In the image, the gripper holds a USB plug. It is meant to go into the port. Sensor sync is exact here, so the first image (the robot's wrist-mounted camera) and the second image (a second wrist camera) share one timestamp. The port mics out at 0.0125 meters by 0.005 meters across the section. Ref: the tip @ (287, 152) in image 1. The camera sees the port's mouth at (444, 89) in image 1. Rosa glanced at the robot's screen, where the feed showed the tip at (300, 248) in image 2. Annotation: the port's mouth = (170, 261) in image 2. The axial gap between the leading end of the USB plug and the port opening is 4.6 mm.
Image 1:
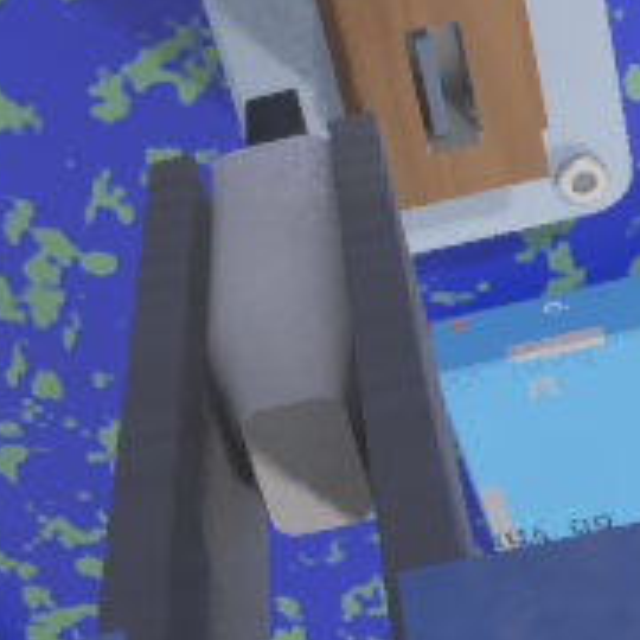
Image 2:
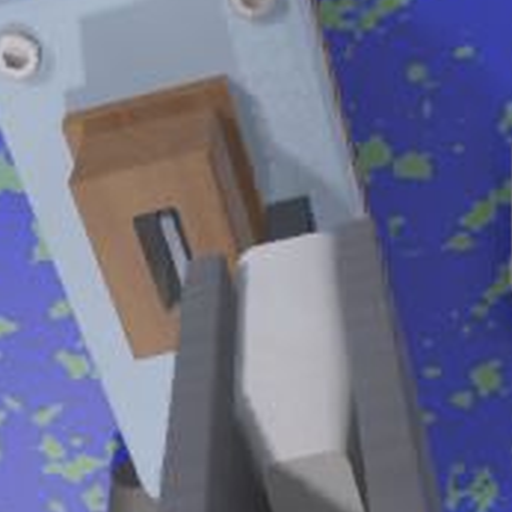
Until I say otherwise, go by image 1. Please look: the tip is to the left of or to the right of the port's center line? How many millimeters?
left, 14 mm

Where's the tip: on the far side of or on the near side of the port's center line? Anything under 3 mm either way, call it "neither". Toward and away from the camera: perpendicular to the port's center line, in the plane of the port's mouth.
neither

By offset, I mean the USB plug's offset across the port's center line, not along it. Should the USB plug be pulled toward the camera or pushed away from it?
pulled

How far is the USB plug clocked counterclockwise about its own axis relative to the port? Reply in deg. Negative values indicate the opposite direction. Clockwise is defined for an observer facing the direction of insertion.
0
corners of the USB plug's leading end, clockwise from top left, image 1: (244, 98), (295, 86), (328, 204), (279, 216)
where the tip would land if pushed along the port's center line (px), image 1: (286, 128)
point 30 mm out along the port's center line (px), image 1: (497, 273)
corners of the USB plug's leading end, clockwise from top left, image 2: (264, 203), (307, 193), (335, 291), (294, 301)
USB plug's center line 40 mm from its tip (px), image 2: (317, 501)
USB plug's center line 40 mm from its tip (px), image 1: (307, 456)
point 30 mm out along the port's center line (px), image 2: (148, 427)
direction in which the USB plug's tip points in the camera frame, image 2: [-0.03, -0.45, 0.89]
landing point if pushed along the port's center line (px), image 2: (299, 228)

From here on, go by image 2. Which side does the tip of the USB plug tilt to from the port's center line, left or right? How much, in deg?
0 degrees
